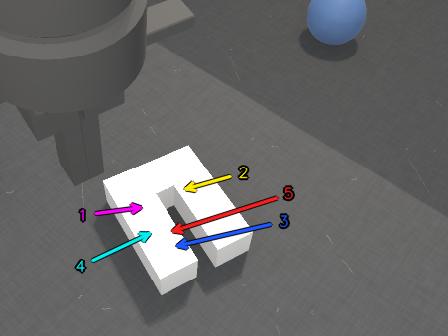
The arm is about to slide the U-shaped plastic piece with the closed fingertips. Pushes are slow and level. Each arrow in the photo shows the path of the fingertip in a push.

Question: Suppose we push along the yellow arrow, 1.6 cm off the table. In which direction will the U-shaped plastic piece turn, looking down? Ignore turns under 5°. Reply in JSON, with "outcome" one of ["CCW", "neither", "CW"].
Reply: {"outcome": "CCW"}
